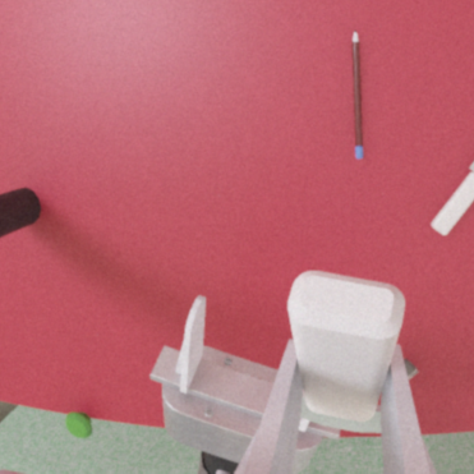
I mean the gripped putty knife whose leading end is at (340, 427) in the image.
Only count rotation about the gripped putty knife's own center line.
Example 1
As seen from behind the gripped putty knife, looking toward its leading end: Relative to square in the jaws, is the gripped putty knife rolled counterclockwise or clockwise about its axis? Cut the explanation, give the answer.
clockwise
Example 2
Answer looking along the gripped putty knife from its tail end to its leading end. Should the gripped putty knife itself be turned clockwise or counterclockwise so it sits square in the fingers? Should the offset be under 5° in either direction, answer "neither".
counterclockwise
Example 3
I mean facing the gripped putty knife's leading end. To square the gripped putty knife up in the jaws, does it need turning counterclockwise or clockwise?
clockwise
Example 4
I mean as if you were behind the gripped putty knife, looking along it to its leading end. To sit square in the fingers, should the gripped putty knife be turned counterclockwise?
yes
